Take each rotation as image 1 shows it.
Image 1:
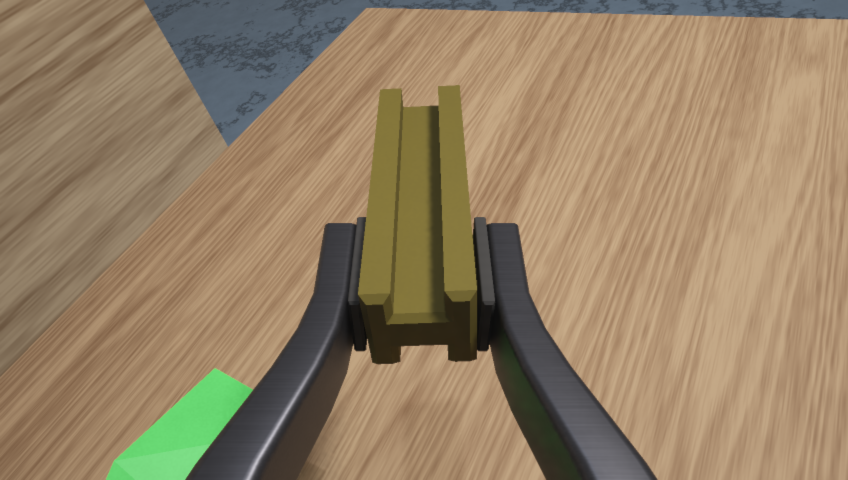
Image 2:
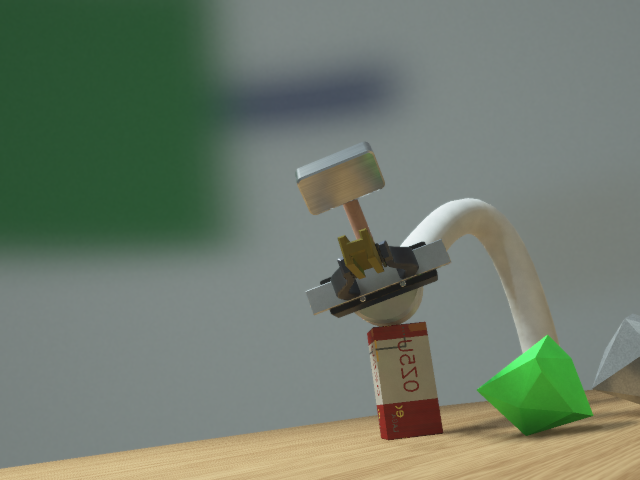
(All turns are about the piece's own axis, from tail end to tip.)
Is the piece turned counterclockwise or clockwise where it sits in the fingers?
Counterclockwise
